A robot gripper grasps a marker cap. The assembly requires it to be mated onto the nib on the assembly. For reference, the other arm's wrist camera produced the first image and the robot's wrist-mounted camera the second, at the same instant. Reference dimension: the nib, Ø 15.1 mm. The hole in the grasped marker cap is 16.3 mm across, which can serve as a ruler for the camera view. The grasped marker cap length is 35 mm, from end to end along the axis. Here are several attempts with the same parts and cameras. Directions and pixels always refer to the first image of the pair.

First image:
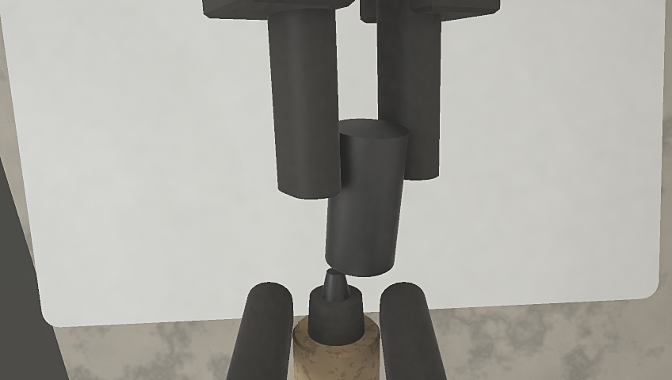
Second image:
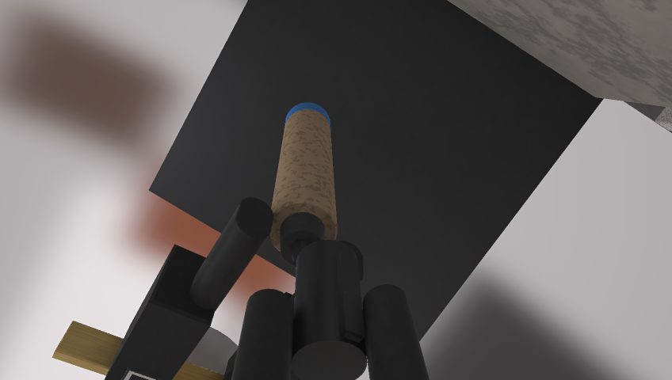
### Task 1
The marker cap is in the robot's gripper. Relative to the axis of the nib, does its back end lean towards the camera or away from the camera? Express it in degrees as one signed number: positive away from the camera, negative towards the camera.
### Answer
-7
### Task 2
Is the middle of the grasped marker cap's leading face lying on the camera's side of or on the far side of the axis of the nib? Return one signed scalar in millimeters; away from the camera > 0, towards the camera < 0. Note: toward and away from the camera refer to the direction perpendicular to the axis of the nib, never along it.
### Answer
5
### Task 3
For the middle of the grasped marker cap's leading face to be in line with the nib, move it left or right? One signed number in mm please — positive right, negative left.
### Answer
-6
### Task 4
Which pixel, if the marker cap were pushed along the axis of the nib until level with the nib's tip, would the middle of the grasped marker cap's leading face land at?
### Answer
(359, 263)

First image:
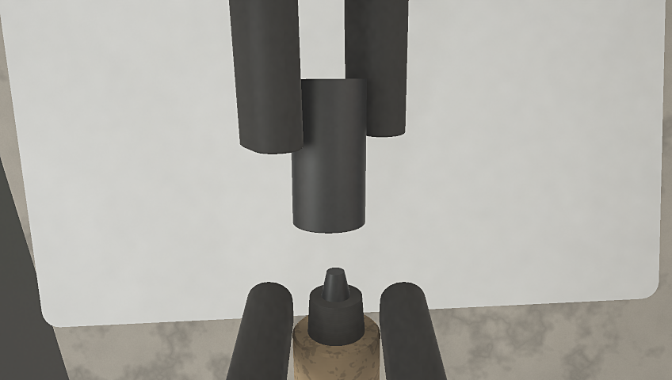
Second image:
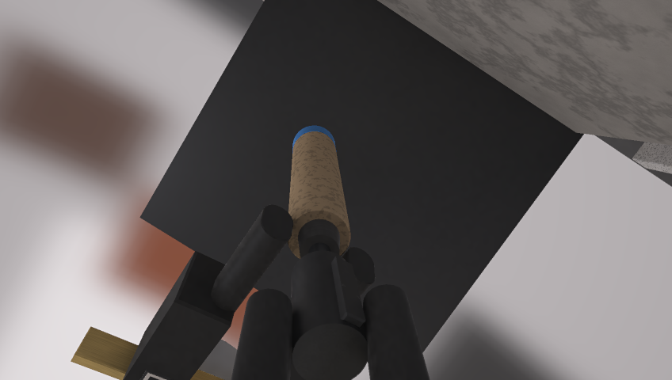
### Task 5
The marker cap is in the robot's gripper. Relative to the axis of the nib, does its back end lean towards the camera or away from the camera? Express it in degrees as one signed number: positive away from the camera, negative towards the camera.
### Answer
3
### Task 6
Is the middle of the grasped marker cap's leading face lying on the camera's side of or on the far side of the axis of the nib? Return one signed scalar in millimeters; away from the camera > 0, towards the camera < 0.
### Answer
2
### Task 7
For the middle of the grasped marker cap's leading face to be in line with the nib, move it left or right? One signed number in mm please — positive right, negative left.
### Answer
1
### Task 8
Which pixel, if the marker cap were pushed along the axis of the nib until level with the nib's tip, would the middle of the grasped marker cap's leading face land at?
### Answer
(329, 267)

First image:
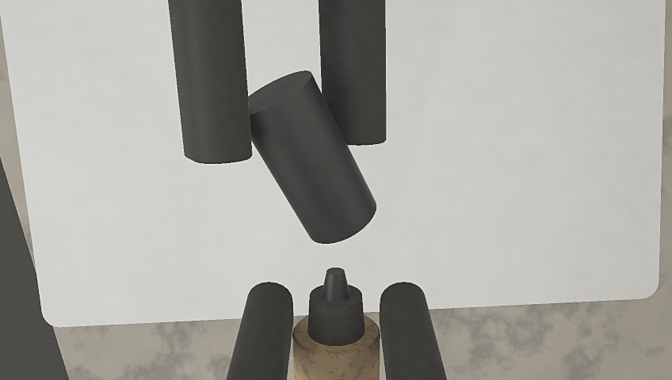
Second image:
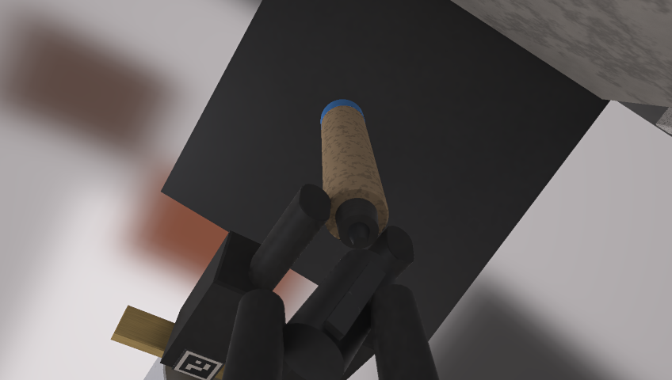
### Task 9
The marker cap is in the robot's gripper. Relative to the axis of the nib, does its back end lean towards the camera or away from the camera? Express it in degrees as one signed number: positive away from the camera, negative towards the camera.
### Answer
-15
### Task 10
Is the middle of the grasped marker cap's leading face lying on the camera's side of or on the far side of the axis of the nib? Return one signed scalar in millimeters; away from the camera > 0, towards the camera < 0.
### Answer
-1
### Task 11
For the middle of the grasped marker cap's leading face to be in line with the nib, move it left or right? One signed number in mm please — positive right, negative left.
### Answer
-2
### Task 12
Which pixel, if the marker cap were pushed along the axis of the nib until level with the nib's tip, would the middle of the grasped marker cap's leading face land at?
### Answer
(342, 273)

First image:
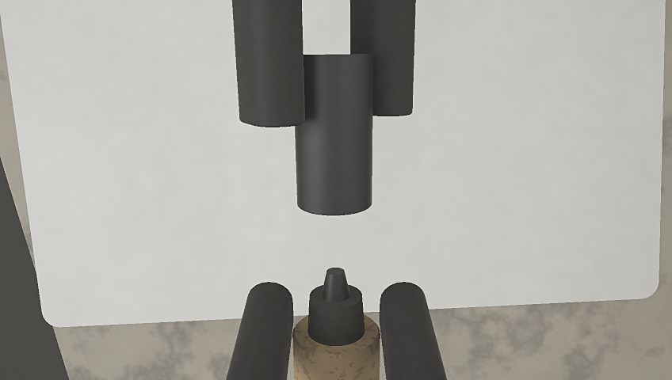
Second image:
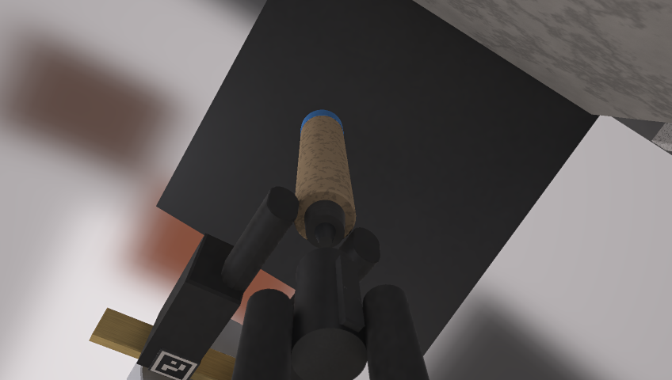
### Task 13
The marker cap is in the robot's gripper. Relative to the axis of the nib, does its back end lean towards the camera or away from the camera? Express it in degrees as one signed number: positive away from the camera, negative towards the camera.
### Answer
0
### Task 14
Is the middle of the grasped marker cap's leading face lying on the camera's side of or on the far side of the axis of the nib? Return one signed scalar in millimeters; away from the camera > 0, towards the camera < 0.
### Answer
0
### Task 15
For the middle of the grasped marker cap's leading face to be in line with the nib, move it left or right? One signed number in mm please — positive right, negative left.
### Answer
0
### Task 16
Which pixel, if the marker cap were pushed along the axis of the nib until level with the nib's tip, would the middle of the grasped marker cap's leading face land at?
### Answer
(335, 271)

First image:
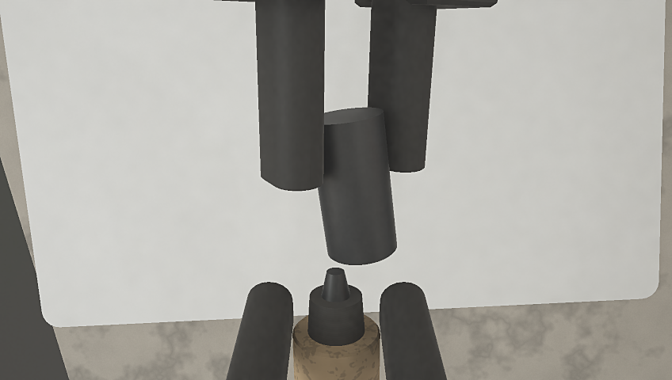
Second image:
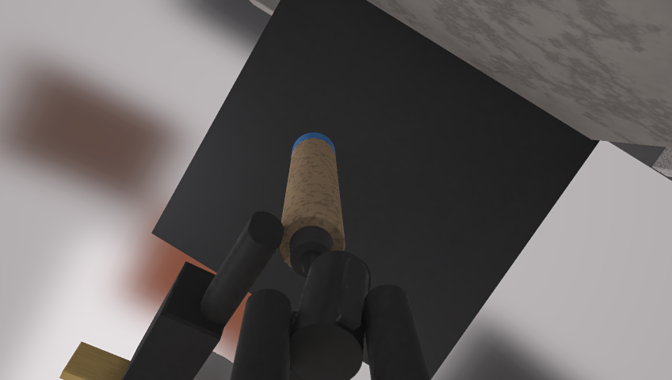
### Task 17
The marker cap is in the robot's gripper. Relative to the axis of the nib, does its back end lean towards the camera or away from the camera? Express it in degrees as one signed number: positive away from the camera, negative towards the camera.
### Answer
-4
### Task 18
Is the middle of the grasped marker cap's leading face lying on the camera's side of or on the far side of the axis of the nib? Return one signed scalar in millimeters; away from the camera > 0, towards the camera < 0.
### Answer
5
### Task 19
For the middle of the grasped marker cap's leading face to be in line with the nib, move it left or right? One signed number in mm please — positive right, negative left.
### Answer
-7
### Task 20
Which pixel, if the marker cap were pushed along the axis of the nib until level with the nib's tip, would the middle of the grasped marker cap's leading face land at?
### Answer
(362, 263)

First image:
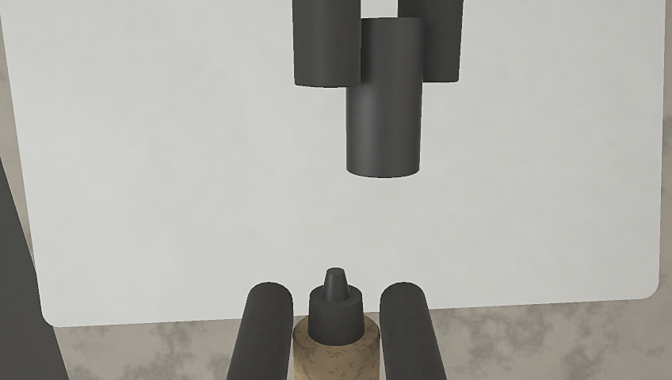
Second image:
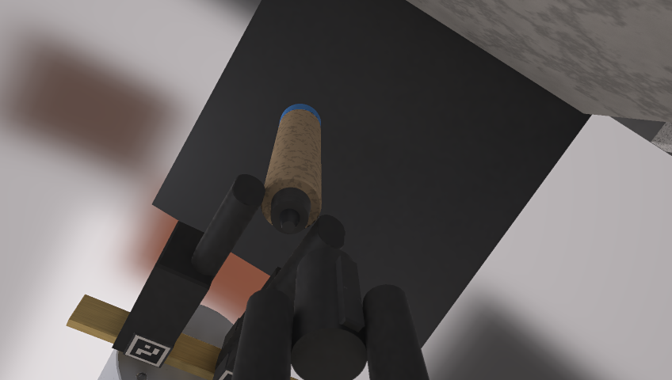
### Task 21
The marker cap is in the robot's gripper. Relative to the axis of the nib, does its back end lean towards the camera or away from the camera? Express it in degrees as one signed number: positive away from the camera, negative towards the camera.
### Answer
0
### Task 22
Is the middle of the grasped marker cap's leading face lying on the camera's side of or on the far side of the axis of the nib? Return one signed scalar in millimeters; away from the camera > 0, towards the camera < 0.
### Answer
5
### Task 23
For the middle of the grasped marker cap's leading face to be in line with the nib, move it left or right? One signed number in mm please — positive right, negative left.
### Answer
-12
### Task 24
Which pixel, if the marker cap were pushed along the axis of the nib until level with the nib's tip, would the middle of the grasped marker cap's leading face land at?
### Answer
(381, 262)
